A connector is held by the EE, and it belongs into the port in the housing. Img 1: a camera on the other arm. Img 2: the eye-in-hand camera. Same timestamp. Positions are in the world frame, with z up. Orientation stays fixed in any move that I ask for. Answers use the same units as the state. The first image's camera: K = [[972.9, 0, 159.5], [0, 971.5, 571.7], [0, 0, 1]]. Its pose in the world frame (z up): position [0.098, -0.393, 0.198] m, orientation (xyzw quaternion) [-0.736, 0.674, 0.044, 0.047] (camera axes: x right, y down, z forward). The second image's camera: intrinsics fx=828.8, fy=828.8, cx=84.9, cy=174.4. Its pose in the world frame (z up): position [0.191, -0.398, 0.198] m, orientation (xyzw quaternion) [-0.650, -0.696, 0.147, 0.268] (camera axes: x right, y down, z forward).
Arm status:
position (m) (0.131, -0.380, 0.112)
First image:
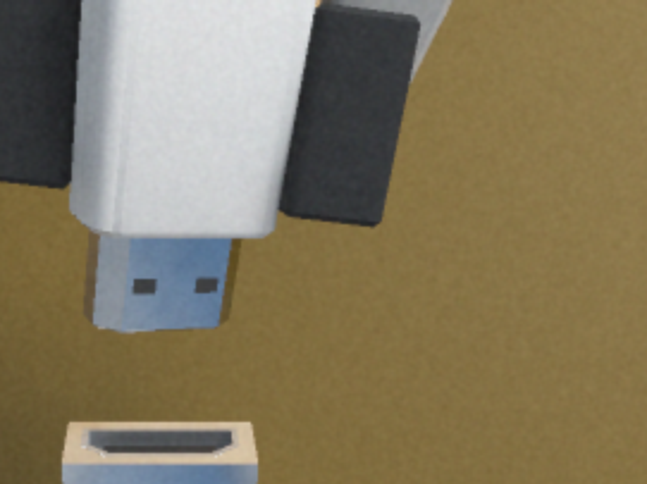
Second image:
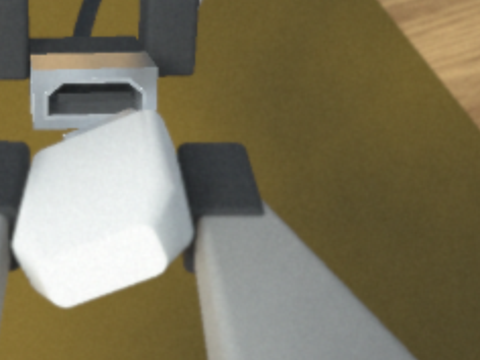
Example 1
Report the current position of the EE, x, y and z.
(0.131, -0.380, 0.112)
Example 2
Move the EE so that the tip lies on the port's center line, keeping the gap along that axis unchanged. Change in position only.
(-0.001, 0.000, 0.002)
